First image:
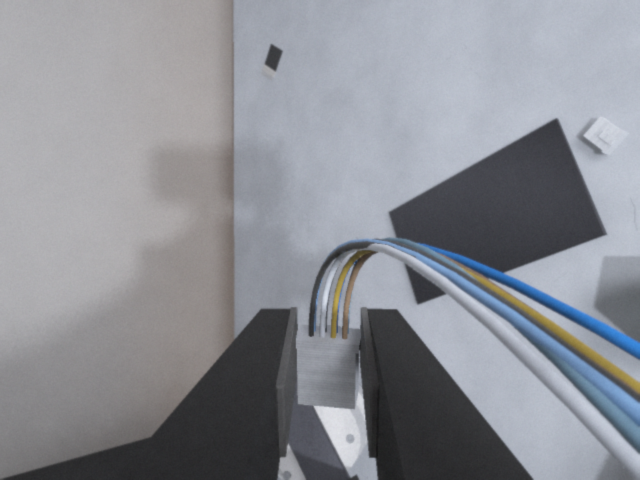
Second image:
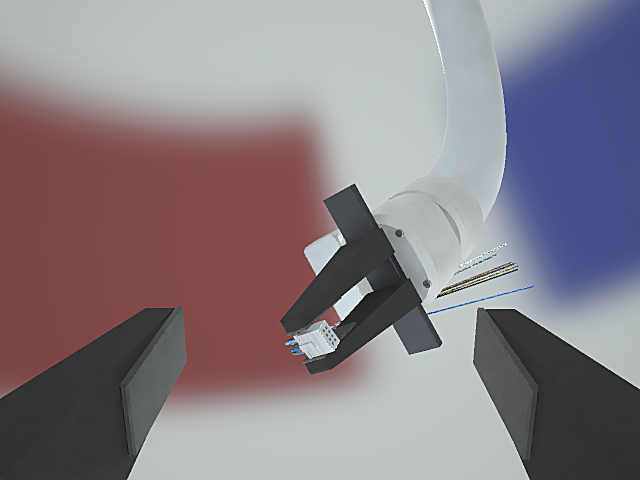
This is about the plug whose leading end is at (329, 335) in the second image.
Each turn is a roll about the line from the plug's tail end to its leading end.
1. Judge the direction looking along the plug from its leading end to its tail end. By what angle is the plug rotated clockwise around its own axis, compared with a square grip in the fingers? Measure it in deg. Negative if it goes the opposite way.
-9
